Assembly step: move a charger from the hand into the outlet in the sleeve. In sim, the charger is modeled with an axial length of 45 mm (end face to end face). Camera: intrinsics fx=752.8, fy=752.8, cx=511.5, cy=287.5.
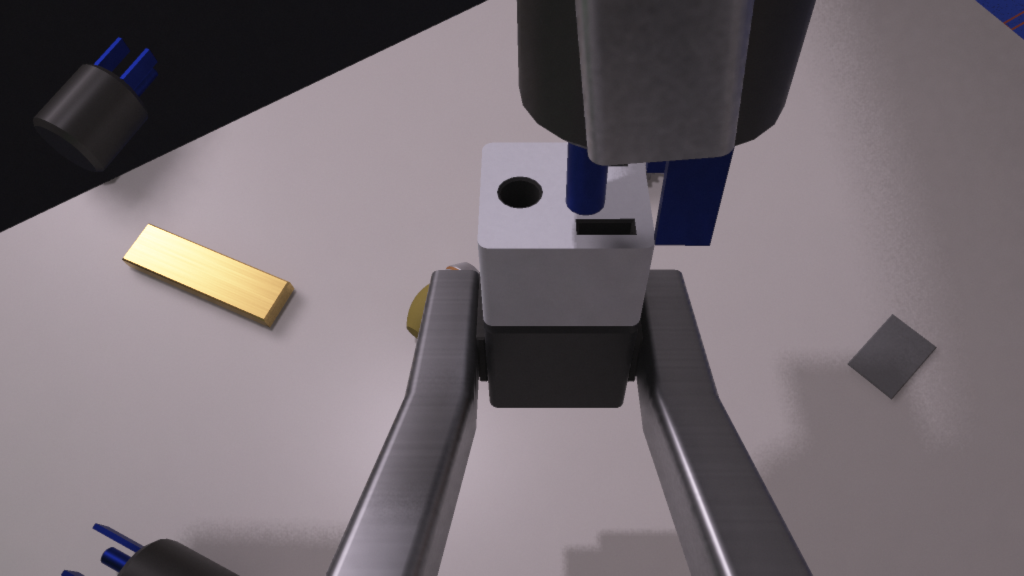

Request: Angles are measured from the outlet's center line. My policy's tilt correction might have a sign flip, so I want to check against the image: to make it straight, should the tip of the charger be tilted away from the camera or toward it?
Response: The tip should be tilted away from the camera.

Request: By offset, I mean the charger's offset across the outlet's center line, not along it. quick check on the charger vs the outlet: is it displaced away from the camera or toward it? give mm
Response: toward the camera, 6 mm

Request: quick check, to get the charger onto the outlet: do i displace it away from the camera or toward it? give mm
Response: away from the camera, 6 mm

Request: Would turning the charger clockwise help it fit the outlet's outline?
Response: No.

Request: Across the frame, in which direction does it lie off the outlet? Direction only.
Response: right

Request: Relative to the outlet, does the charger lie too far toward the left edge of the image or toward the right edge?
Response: It lies too far toward the right edge.
